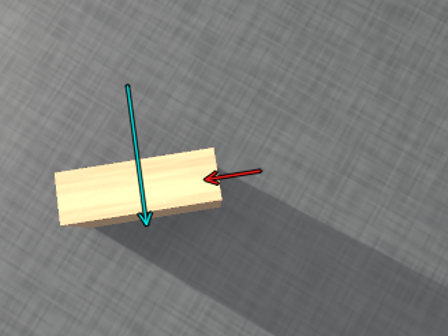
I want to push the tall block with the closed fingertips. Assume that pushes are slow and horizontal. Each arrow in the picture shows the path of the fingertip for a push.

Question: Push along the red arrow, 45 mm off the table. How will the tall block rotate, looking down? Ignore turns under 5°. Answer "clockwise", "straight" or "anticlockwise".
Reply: straight
